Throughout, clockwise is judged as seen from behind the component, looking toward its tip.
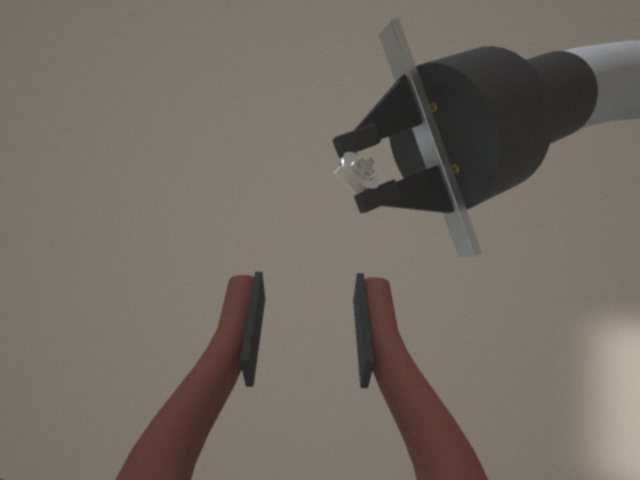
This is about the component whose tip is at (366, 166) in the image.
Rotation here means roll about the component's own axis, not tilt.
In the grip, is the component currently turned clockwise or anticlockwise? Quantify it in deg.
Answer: Clockwise, 24 deg
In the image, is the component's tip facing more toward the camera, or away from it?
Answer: Toward
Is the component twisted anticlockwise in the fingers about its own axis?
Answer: No
